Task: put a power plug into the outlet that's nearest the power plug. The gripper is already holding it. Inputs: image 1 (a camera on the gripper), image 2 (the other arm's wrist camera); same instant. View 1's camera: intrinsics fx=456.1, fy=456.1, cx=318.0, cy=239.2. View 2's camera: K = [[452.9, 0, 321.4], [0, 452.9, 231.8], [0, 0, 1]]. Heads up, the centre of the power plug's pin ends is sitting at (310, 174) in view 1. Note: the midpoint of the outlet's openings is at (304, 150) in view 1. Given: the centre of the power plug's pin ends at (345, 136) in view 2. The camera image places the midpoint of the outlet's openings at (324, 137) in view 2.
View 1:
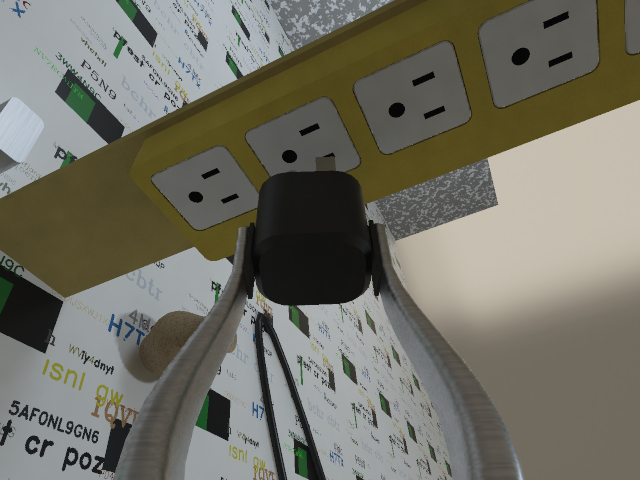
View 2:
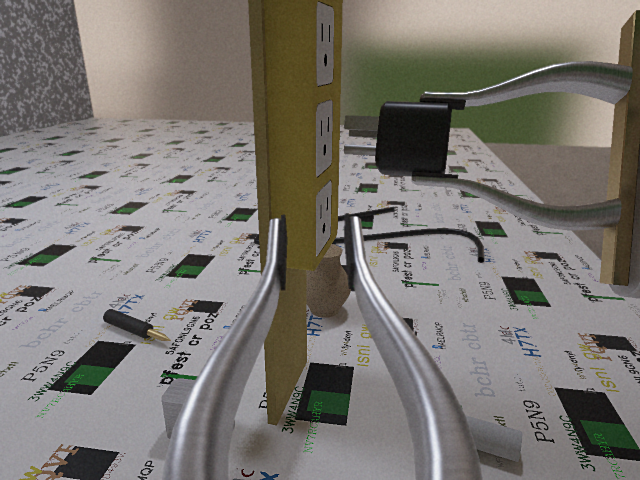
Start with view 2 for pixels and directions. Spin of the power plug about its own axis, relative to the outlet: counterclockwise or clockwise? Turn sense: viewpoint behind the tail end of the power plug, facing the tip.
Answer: clockwise
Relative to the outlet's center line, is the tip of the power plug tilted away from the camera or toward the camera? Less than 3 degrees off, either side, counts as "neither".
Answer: neither
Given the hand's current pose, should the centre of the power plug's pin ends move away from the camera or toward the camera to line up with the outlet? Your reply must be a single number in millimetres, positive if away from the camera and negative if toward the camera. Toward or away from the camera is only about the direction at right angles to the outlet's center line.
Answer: -4.4
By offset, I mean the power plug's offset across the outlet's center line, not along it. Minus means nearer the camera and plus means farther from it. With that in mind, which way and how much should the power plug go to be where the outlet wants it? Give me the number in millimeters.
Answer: -4.4 mm
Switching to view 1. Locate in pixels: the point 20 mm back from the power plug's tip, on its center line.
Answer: (311, 211)
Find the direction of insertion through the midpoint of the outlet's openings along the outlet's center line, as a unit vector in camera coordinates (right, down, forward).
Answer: [-0.03, -0.68, 0.73]
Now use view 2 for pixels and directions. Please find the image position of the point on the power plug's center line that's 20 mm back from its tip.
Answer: (388, 139)
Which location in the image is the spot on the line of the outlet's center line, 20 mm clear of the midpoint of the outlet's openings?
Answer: (366, 139)
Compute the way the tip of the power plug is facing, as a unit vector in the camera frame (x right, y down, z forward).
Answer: [-0.97, -0.10, 0.24]
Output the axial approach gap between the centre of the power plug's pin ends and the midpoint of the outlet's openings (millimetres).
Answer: 9.2 mm
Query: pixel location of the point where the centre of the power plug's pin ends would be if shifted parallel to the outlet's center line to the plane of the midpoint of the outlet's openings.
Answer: (327, 136)
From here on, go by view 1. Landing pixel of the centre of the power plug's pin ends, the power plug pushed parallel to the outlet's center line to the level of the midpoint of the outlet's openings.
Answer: (309, 159)
